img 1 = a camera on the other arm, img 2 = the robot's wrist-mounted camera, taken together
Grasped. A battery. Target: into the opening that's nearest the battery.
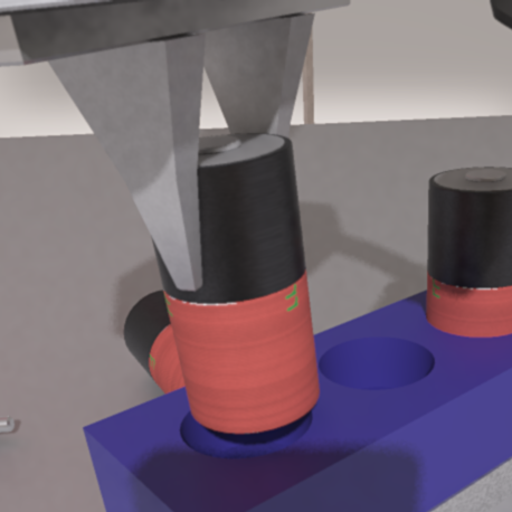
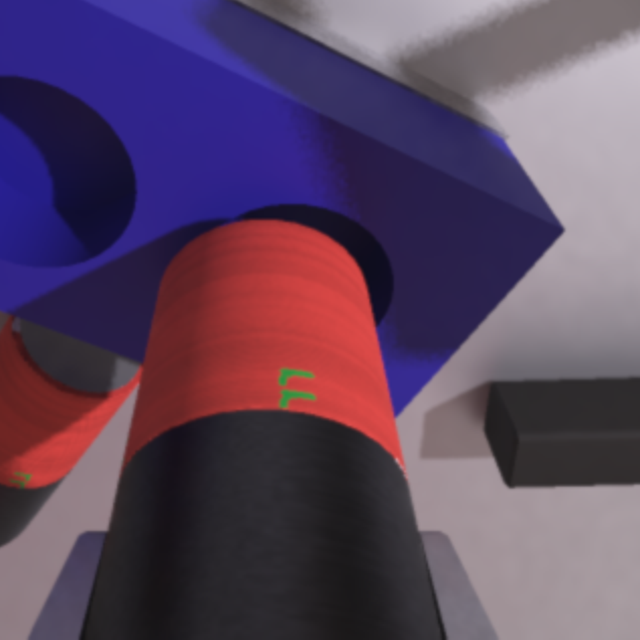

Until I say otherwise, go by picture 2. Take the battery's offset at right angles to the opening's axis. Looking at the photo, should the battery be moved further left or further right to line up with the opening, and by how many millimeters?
Further right, 5 mm

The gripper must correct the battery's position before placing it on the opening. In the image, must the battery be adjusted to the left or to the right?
To the right

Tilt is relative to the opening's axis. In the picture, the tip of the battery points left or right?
left
